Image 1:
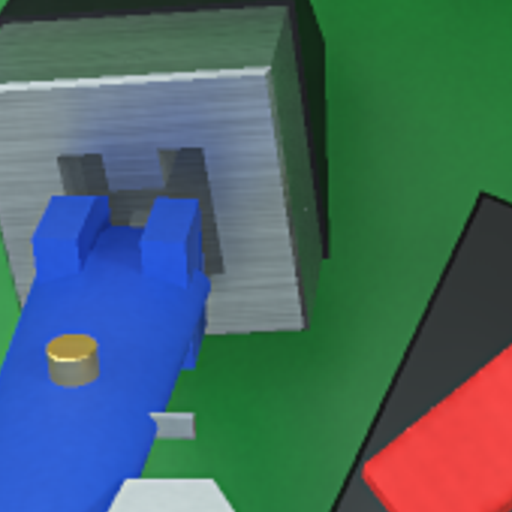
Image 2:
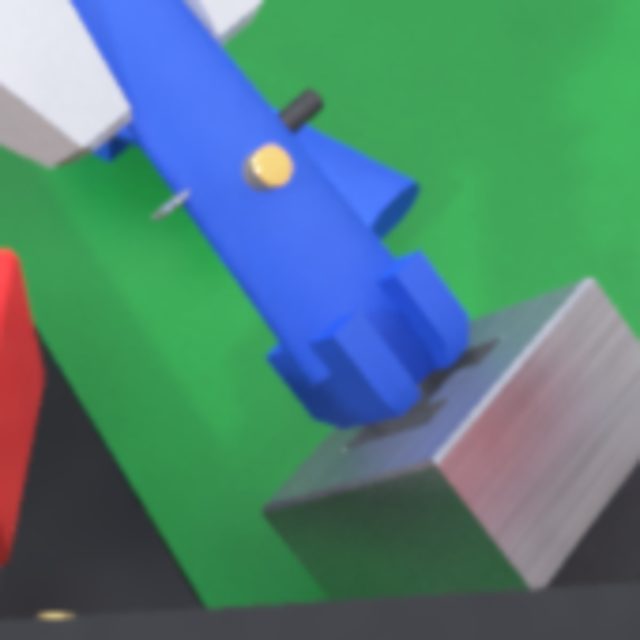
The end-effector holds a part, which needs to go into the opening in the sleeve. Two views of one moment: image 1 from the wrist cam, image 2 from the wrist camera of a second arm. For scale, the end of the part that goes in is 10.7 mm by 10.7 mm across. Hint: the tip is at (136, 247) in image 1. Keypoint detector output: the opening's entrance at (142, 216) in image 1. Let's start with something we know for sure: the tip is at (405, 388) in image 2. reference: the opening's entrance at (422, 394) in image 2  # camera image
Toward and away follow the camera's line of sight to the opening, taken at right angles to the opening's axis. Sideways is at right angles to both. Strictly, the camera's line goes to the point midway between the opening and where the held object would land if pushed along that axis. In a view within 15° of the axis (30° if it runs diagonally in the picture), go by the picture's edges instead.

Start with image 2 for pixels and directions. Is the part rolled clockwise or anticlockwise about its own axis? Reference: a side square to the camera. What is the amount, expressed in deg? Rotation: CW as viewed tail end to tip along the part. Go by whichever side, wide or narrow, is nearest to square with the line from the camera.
31° anticlockwise
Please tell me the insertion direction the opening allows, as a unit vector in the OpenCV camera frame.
[0.59, 0.77, 0.23]
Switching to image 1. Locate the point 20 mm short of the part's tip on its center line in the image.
(80, 397)
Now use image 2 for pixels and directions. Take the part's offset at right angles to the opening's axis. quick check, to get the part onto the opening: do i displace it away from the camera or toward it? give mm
toward the camera, 2.3 mm
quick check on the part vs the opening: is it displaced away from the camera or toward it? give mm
away from the camera, 2.3 mm
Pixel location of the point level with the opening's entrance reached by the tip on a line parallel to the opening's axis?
(409, 393)
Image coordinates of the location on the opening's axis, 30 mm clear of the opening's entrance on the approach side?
(184, 81)
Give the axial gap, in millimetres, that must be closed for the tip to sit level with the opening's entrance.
0.6 mm
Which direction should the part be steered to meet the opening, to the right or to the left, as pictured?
It should be steered to the right.
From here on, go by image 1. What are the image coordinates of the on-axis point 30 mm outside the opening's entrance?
(52, 455)
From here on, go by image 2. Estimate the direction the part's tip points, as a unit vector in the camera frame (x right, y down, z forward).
[0.59, 0.77, 0.23]
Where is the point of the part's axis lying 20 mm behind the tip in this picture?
(251, 186)
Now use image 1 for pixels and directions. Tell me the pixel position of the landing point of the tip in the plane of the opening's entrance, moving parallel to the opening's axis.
(138, 243)
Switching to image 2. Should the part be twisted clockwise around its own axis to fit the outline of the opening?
no
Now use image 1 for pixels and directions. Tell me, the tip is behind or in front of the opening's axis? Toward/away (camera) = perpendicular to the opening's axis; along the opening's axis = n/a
behind
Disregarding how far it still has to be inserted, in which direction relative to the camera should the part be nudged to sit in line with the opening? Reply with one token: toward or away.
toward
